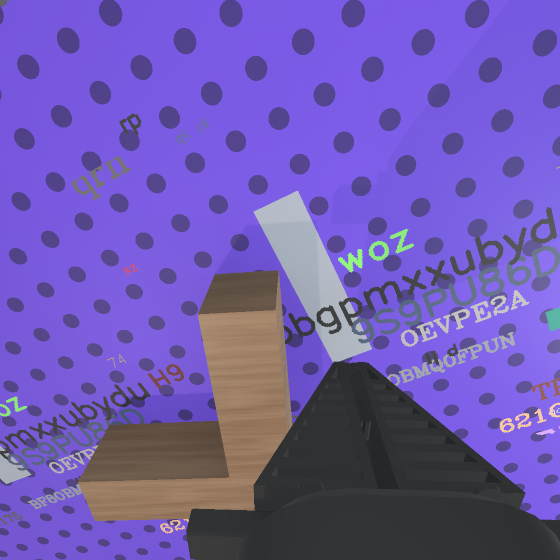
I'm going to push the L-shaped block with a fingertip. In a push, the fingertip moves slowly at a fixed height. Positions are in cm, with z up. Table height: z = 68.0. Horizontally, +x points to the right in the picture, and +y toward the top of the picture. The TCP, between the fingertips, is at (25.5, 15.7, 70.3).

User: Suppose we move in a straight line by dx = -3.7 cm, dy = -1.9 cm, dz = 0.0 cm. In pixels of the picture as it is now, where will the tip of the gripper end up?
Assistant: (248, 409)

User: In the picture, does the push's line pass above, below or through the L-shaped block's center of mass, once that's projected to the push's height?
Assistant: Above it

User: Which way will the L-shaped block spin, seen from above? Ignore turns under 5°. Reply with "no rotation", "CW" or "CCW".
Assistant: CCW

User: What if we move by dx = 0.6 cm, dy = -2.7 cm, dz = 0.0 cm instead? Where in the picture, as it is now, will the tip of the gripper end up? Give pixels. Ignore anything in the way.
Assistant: (360, 426)
